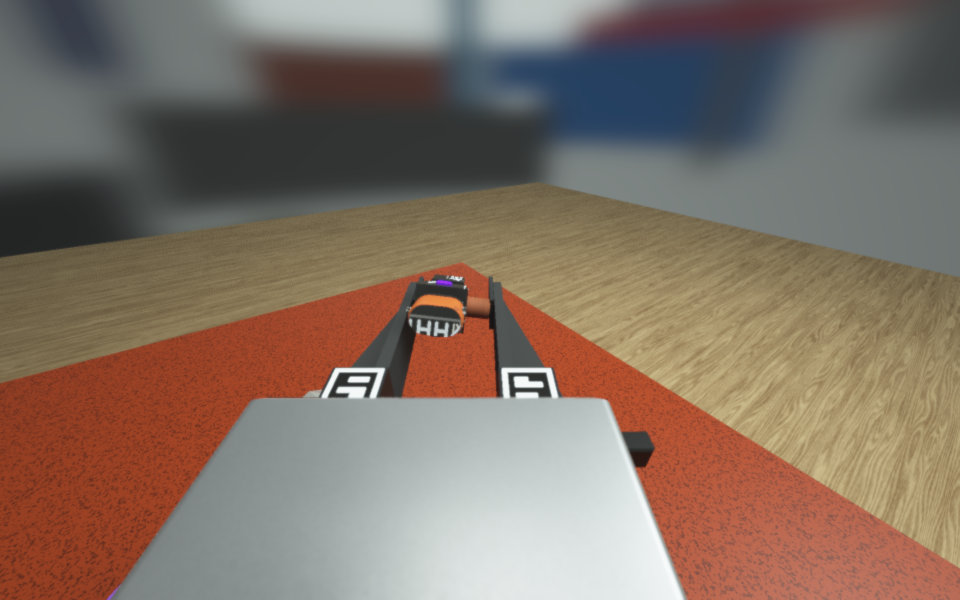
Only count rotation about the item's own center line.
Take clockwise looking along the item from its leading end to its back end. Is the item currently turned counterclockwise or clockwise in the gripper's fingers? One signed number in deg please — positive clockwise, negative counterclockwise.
-7
